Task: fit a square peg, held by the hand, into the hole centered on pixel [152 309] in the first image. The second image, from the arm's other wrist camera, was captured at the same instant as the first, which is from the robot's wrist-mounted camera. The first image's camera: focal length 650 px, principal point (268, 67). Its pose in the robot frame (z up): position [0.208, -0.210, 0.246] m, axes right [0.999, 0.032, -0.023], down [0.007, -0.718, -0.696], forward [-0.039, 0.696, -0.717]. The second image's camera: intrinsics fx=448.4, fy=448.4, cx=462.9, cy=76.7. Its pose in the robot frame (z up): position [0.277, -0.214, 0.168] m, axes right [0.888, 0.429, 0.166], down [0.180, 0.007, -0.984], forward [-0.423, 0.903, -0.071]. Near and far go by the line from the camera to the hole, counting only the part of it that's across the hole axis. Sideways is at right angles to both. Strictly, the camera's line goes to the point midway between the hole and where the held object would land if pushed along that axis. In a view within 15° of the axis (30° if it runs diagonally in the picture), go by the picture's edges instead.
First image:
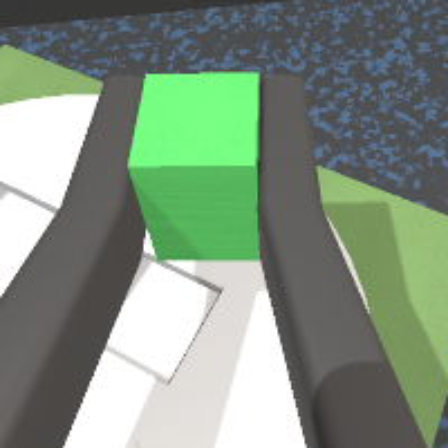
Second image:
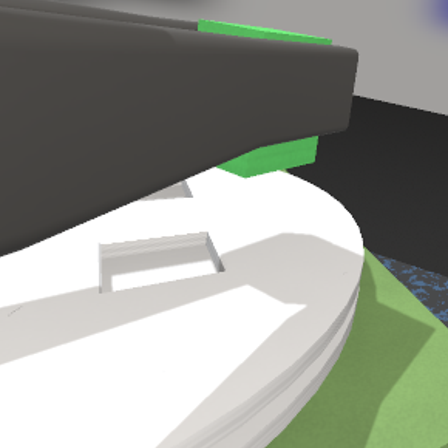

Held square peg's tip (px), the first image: (213, 214)
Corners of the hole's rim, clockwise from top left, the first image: (138, 247), (221, 287), (167, 381), (79, 333)
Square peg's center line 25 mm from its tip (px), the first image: (200, 135)
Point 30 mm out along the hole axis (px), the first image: (127, 240)
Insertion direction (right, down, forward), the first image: [0.02, 0.70, 0.72]
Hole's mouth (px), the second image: (162, 255)
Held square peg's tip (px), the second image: (251, 158)
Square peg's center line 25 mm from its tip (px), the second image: (265, 51)
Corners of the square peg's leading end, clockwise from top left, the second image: (182, 154), (256, 143), (314, 162), (245, 178)
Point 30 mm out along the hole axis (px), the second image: (178, 130)
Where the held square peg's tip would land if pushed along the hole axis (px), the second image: (236, 265)
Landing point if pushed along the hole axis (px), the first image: (223, 276)

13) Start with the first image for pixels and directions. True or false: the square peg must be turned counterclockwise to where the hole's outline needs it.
False

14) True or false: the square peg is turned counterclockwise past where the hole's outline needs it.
True

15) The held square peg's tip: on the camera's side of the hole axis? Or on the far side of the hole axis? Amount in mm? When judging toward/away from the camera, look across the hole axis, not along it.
Far side, 3 mm

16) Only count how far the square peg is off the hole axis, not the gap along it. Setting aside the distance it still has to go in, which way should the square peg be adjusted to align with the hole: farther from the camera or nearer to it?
Nearer
